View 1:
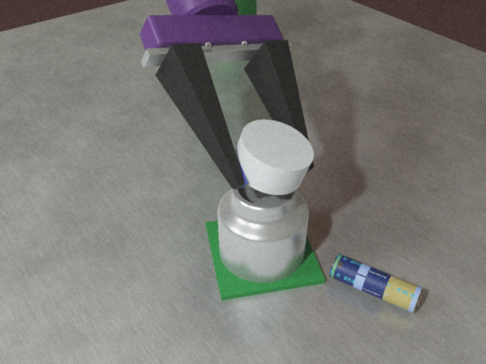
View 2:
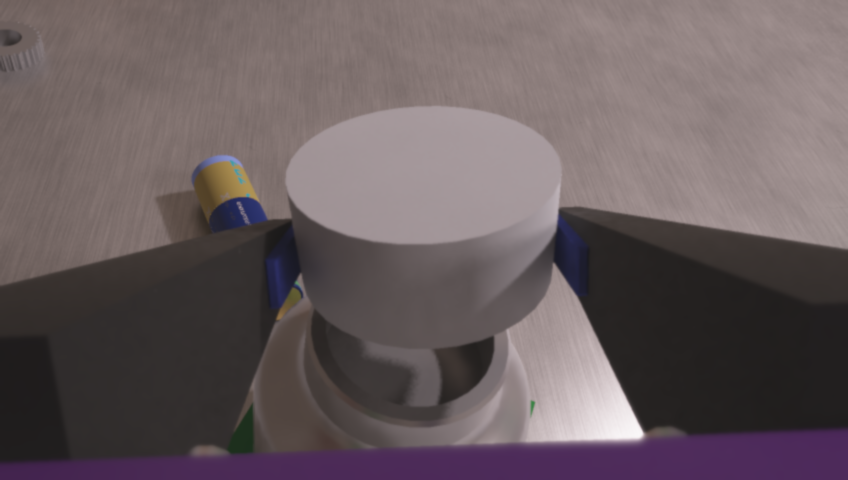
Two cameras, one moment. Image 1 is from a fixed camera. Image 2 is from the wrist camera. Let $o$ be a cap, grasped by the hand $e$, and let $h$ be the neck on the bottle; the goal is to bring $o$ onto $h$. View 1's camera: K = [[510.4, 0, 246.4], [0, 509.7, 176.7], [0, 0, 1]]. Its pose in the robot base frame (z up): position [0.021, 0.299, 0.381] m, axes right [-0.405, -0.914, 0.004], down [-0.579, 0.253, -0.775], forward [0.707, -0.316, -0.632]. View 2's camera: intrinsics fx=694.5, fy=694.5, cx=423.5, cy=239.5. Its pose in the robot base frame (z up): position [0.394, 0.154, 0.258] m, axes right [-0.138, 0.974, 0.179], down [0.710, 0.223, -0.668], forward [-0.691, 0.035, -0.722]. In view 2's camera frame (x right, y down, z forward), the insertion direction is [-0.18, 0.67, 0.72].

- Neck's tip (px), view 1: (263, 187)
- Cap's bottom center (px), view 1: (267, 168)
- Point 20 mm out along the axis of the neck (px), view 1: (264, 167)
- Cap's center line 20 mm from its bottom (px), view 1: (275, 148)
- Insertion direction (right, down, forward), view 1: [0.00, 0.77, 0.63]
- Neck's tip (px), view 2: (411, 329)
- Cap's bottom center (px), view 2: (427, 262)
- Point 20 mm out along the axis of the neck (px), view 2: (426, 277)
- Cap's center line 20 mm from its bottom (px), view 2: (423, 185)
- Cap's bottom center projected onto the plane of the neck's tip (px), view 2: (411, 318)
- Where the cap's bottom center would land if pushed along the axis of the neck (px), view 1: (266, 189)
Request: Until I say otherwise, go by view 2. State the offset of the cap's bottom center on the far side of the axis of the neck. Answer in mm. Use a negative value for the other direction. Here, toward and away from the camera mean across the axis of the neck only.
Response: 3
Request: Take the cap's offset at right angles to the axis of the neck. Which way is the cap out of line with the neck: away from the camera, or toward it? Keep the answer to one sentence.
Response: It is out of line away from the camera.
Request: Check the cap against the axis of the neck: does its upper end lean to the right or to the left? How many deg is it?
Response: Left, 14 degrees
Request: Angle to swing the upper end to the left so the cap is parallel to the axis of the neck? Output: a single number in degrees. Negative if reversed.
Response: -14
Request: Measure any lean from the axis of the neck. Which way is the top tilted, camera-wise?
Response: Away from the camera.
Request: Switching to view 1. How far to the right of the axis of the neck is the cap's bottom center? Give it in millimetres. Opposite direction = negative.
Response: 2
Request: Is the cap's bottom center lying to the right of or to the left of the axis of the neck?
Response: Right
